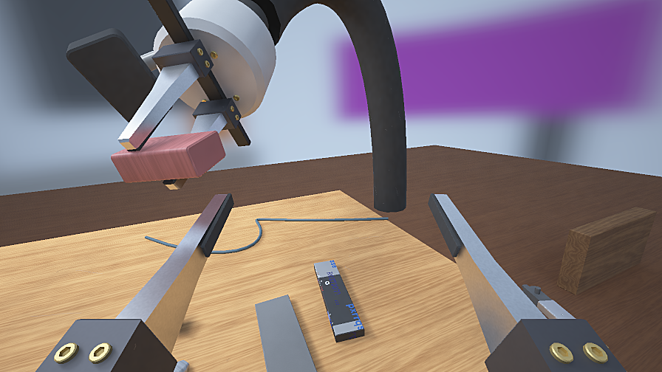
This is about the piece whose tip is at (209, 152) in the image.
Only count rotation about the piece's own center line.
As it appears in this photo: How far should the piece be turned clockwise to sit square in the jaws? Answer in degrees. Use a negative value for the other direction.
-23
